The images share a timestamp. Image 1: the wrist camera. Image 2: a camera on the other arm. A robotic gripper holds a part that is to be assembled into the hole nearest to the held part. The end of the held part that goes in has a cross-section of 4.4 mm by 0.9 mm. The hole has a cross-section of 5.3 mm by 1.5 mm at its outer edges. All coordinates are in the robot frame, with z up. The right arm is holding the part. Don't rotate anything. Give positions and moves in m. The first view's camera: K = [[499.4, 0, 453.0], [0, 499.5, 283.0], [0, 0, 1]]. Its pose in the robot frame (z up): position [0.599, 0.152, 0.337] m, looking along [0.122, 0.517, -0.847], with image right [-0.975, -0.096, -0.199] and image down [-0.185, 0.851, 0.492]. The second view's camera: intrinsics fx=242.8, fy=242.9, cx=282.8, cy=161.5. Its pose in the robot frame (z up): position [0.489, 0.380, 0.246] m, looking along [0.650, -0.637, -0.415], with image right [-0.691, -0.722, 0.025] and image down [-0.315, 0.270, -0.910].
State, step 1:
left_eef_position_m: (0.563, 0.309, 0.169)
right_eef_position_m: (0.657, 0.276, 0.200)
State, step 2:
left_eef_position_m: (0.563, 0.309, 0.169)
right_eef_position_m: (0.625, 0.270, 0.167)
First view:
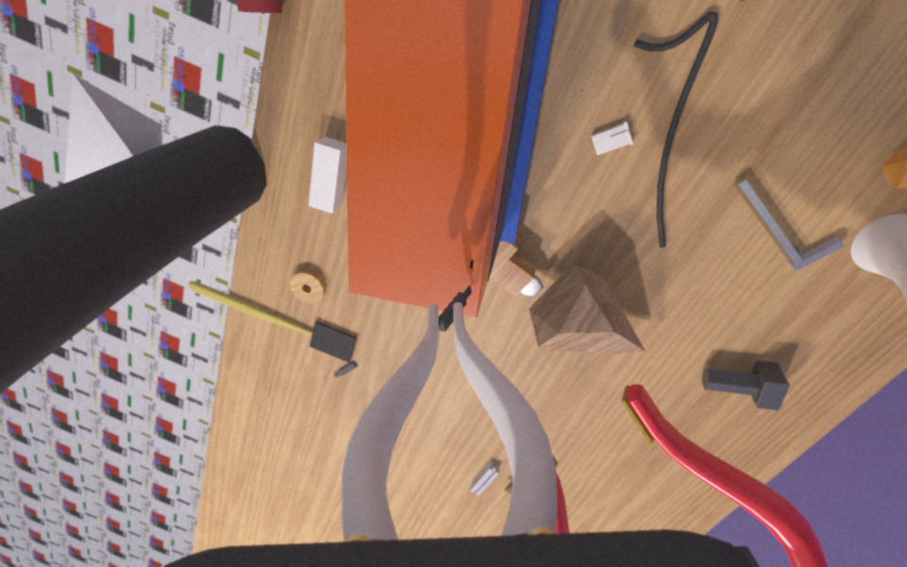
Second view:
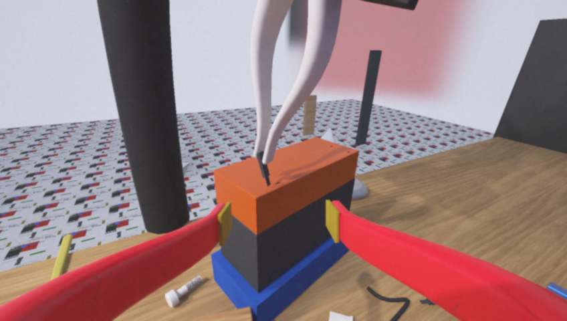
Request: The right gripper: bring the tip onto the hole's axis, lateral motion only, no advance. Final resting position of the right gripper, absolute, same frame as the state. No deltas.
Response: (0.626, 0.259, 0.167)
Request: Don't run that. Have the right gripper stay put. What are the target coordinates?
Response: (0.625, 0.270, 0.167)
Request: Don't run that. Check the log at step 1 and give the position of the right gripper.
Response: (0.657, 0.276, 0.200)
